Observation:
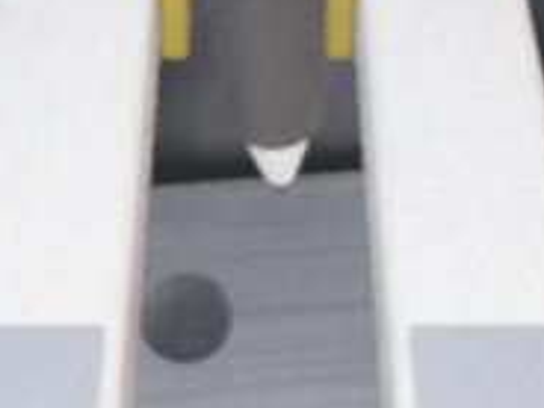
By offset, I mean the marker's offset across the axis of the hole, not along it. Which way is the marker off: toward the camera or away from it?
Away from the camera, 2.0 mm.
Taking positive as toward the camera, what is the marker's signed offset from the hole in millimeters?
-2.0 mm
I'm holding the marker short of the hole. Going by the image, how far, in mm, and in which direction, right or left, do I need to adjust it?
12.7 mm, left
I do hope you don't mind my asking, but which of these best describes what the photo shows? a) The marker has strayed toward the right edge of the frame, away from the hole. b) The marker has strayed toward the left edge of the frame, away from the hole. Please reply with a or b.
a
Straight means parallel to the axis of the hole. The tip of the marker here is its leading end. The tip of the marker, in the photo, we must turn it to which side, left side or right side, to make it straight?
left
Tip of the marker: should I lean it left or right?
Left.
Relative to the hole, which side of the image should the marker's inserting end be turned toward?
Left
